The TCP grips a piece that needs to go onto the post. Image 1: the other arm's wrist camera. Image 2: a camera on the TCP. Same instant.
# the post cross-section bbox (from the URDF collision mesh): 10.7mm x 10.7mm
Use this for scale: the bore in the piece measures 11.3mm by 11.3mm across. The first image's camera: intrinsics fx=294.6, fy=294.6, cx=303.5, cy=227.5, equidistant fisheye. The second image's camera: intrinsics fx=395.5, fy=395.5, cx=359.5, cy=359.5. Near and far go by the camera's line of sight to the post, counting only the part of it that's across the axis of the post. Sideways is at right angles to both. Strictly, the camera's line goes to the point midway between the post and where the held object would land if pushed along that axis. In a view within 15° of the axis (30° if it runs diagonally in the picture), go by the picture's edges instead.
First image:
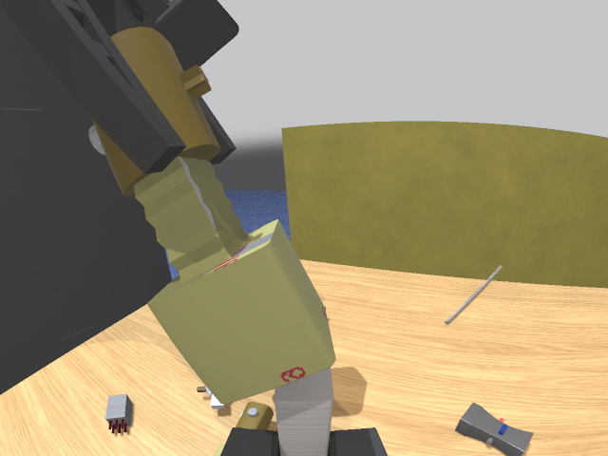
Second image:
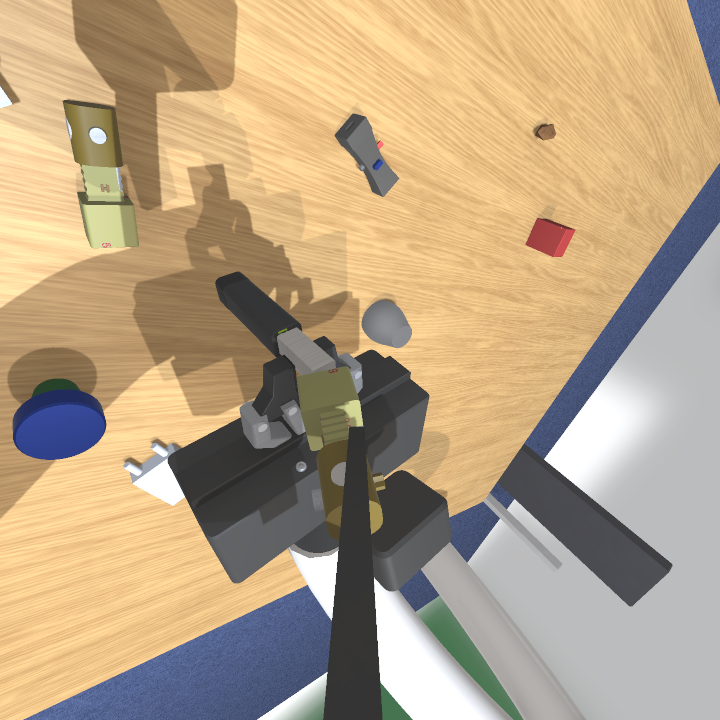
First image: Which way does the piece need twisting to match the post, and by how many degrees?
Clockwise, 3.1°
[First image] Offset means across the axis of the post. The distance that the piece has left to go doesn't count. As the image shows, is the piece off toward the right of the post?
No
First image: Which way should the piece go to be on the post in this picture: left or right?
right
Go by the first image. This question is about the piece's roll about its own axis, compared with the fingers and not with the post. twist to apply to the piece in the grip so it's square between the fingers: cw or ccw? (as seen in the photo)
cw
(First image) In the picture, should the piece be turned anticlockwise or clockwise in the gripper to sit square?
clockwise
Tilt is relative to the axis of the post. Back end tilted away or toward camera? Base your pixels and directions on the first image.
away
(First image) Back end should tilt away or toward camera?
toward
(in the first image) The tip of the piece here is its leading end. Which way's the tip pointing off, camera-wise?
Toward the camera.
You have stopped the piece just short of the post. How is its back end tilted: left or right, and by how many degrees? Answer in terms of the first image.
Left, 26.2°
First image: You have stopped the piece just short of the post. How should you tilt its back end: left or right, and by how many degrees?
Right, 26.2°
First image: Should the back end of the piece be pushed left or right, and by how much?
Right, 26.2°
